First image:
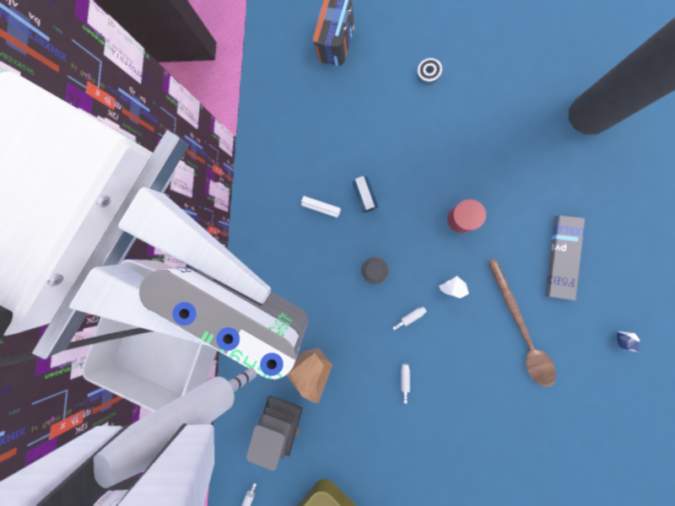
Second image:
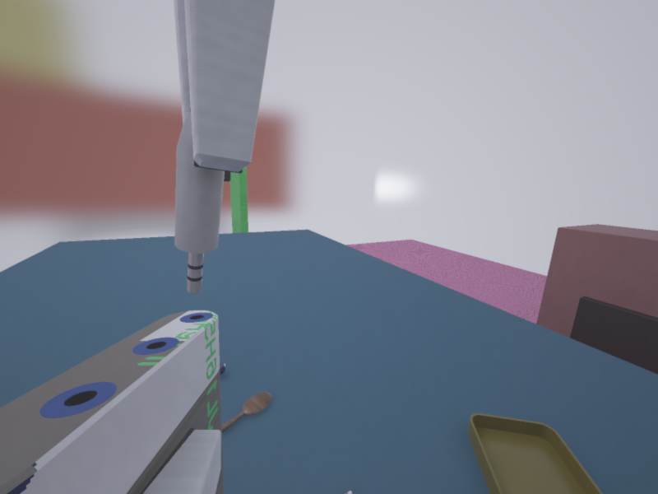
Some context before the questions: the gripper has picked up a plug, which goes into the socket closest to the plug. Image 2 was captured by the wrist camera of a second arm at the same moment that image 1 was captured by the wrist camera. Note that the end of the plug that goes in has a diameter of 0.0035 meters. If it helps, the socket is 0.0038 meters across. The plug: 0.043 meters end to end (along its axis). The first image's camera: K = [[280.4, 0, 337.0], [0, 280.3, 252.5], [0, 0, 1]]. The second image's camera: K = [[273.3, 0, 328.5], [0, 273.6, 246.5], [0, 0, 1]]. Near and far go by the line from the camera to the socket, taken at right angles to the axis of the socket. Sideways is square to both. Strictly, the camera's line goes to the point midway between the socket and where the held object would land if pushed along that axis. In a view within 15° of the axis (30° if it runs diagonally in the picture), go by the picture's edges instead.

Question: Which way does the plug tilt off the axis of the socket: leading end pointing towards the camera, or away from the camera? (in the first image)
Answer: Towards
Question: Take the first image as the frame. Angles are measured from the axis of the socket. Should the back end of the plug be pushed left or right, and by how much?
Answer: Right, 19°
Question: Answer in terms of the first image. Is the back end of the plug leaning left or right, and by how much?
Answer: Left, 19°
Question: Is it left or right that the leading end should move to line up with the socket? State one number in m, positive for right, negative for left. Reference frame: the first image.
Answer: 0.0040
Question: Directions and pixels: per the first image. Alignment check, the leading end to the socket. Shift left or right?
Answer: Right
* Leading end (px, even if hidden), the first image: (253, 372)
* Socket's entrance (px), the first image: (271, 364)
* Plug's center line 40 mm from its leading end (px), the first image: (120, 458)
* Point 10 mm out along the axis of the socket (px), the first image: (265, 376)
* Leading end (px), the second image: (194, 291)
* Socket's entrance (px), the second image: (196, 317)
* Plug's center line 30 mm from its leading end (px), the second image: (200, 180)
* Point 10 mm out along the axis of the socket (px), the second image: (195, 282)
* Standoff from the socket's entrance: 0.0085 m
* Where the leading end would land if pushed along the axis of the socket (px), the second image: (195, 322)
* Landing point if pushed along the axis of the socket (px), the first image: (259, 362)
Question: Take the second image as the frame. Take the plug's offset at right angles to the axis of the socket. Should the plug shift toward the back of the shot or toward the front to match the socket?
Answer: Toward the back
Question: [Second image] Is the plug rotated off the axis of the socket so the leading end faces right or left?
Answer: Left
